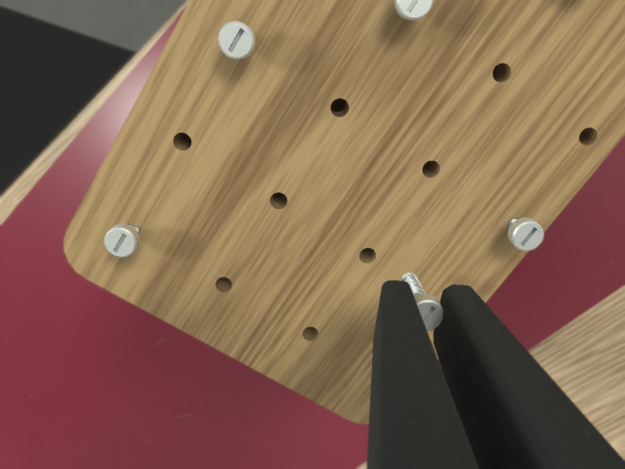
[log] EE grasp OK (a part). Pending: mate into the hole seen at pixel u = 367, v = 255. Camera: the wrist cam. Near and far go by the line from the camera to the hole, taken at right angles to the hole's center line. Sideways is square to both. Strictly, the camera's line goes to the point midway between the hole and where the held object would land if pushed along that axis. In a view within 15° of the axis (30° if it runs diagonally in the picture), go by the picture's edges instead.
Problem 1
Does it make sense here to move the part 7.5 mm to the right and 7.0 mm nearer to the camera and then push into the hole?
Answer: No. That move goes the wrong way. Shift the part 7.5 mm to the left and 7.0 mm nearer to the camera. Then slide it straight in.

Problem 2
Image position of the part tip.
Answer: [409, 279]

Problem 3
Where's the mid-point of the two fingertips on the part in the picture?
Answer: [420, 311]

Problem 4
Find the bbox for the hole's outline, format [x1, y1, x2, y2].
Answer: [359, 247, 376, 263]

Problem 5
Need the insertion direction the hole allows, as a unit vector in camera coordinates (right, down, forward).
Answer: [-0.02, -0.32, 0.95]

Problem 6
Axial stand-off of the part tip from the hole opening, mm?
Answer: 6.9 mm

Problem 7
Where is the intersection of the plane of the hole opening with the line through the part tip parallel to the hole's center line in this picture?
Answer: [404, 268]
